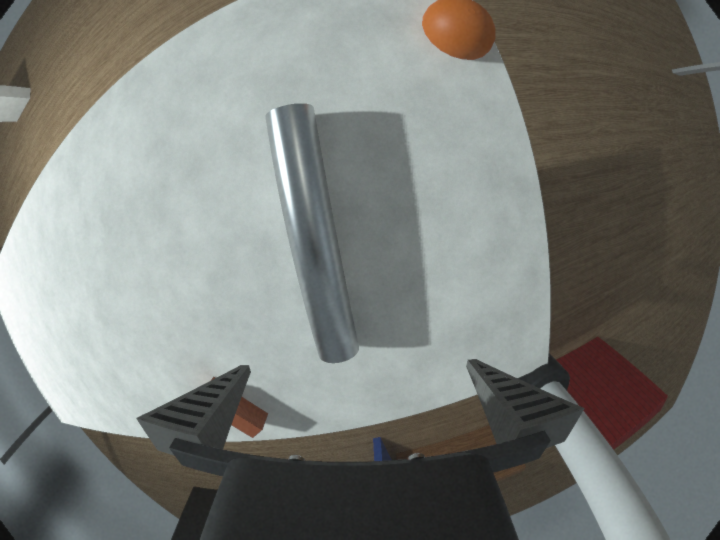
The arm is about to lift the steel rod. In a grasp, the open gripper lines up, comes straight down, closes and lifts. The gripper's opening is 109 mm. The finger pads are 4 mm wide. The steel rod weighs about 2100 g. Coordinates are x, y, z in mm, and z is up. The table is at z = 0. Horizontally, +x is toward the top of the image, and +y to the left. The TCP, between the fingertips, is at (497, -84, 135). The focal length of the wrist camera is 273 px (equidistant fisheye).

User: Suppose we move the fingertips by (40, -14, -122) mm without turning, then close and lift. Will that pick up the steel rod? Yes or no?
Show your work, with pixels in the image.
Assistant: Open fingertips: (309, 241) and (436, 237)
Their height above the table: 14 mm
Way in: a finger hits the steel rod at (303, 245).
Answer: No

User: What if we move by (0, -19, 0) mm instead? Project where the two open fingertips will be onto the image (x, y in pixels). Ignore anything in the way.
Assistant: (285, 371) and (498, 359)

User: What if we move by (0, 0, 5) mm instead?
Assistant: (247, 374) and (469, 368)

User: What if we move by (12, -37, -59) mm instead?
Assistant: (331, 301) and (488, 295)

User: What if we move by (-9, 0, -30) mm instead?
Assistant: (268, 350) and (447, 345)

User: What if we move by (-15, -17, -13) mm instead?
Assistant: (291, 378) and (481, 368)

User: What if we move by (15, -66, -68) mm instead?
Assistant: (374, 292) and (516, 285)

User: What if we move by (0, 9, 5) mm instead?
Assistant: (230, 373) and (452, 371)

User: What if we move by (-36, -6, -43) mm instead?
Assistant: (288, 372) and (444, 367)
